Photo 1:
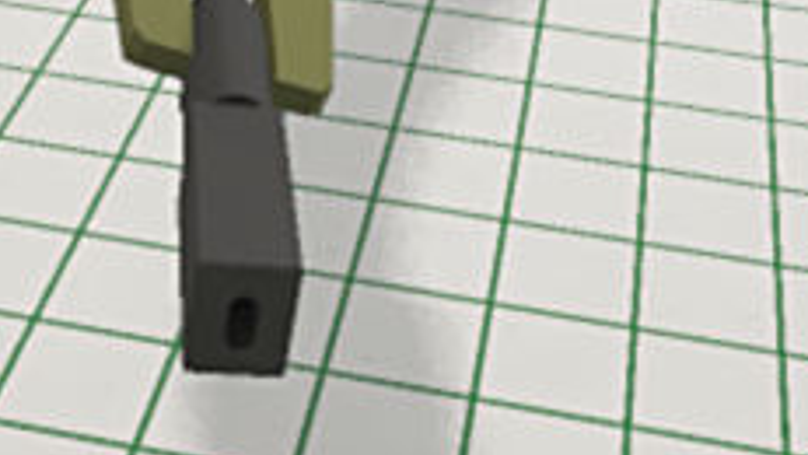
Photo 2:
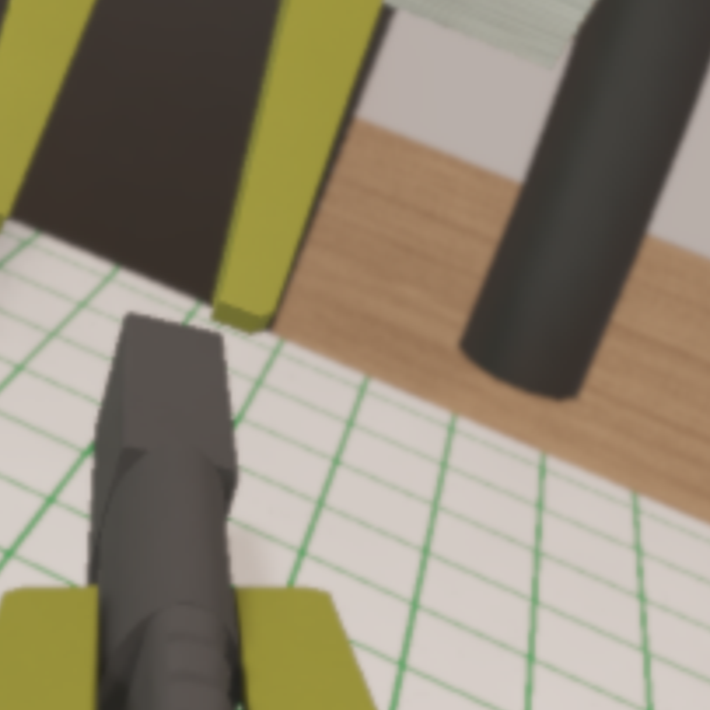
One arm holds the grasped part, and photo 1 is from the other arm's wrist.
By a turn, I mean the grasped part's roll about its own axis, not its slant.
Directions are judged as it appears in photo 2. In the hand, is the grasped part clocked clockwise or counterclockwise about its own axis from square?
clockwise
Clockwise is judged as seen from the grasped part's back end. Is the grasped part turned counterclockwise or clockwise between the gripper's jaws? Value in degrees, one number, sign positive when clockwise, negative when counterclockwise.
+13.7
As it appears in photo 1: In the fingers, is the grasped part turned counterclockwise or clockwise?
counterclockwise
